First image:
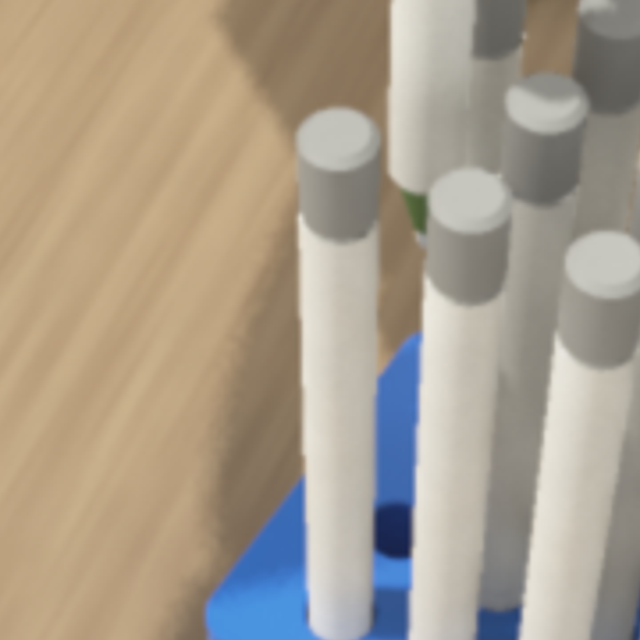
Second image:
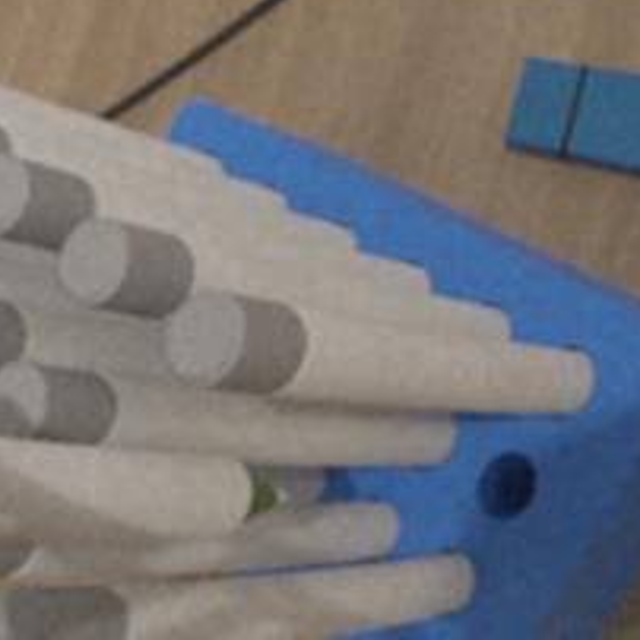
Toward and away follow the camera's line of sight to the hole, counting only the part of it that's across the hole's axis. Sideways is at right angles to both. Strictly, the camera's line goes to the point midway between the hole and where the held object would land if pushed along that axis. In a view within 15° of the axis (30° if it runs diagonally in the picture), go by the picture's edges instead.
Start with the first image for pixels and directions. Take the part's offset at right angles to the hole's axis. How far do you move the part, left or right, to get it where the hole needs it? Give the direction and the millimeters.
2 mm left
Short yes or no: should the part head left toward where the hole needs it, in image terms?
Yes
